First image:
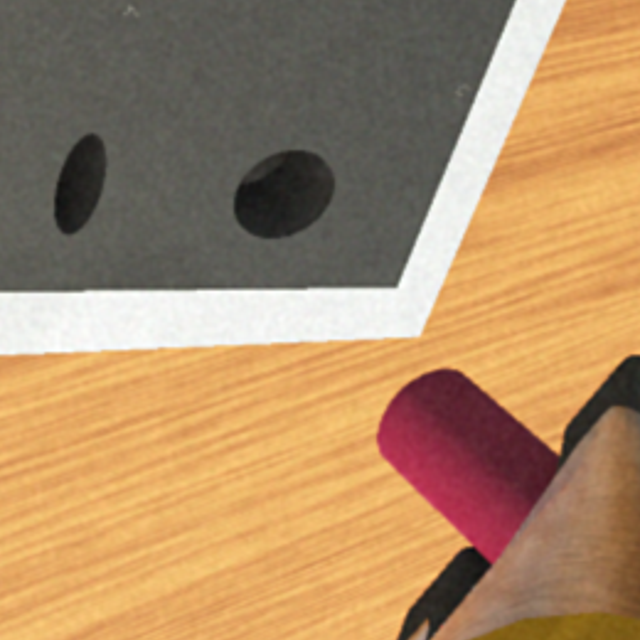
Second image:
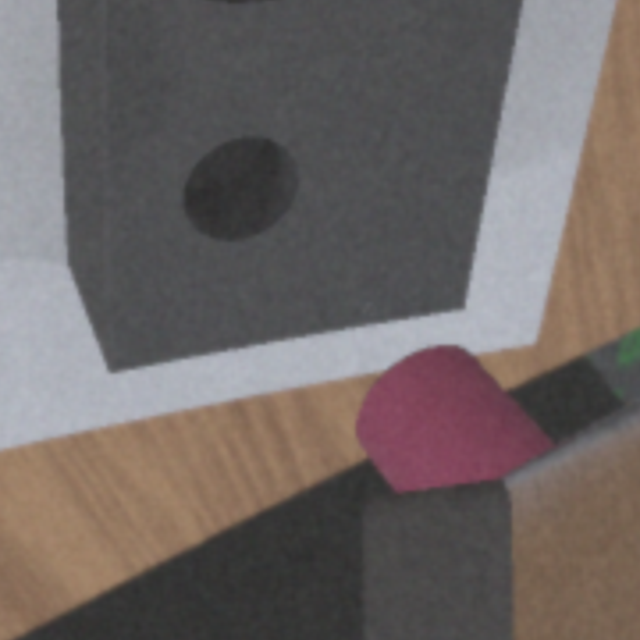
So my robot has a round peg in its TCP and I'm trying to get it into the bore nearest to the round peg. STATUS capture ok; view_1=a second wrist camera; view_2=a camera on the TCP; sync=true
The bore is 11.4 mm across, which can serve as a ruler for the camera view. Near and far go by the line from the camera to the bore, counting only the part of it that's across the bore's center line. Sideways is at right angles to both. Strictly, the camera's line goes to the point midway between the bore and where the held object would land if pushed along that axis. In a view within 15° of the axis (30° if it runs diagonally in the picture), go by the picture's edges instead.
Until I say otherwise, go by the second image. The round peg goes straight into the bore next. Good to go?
Not yet. Swing the round peg's tail end 7° left and 7° closer to the camera, pivoting on its tip. Move the round peg 3 mm left and 3 mm farther from the camera. Then push it straight in.
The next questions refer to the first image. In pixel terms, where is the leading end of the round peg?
(422, 414)
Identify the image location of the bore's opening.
(285, 195)
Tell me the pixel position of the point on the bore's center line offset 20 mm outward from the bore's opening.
(370, 311)
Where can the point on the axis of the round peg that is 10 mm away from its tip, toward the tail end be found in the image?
(489, 475)
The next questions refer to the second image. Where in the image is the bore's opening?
(241, 190)
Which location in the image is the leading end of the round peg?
(412, 396)
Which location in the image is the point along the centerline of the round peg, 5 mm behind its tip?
(451, 440)
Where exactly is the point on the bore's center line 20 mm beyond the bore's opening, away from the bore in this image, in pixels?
(315, 310)
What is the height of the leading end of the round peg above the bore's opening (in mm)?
36 mm
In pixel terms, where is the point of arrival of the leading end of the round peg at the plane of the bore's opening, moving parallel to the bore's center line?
(255, 154)
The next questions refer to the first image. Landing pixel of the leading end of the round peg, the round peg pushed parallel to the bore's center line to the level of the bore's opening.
(255, 184)
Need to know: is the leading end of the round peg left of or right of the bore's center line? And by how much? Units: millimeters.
left, 2 mm
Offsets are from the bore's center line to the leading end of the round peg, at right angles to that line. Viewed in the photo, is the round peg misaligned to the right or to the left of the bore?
Left
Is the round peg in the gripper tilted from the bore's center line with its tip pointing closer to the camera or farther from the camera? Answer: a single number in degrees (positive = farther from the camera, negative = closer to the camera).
4
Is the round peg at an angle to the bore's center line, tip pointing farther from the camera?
yes
